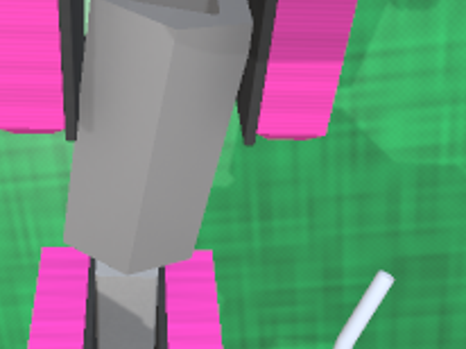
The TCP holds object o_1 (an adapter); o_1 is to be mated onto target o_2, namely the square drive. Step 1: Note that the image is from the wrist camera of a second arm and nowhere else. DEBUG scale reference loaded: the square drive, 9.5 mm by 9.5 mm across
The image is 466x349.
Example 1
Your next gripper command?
Tilt the adapter's tail end 8 deg left and 2 deg farther from the camera, pivoting on its leading end. Shift the adapter 4.4 mm farther from the camera. Then push it straight on.
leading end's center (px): (127, 228)
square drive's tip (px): (127, 257)
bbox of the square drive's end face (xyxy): [95, 238, 158, 277]
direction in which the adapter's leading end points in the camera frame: [-0.16, 0.70, 0.70]
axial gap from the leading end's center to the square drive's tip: 8.5 mm
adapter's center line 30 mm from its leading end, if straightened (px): (131, 14)
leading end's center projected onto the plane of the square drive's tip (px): (127, 275)
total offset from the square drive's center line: 4.4 mm
